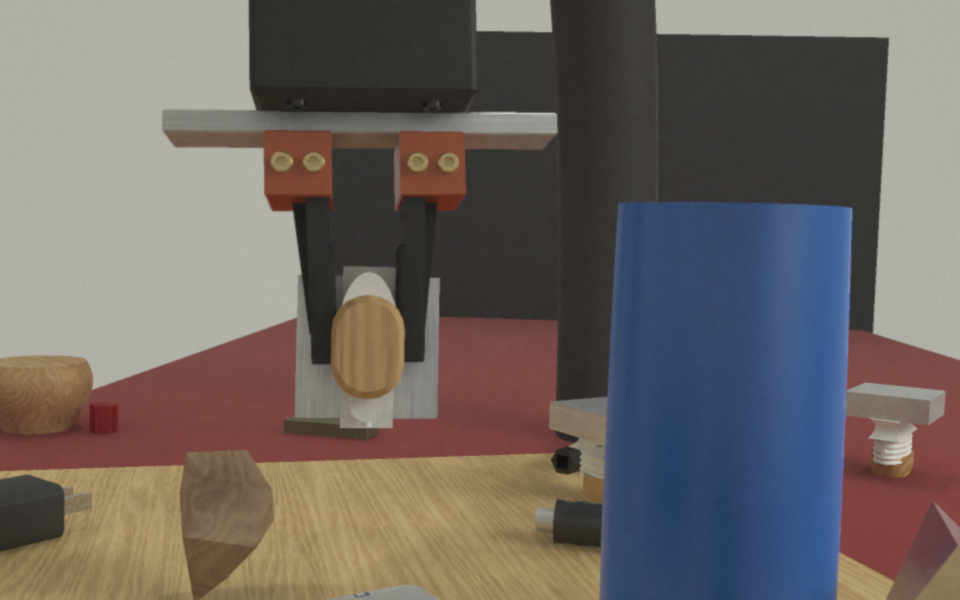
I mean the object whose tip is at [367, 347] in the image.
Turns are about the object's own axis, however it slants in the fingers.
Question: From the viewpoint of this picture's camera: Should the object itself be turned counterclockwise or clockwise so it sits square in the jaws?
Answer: Counterclockwise
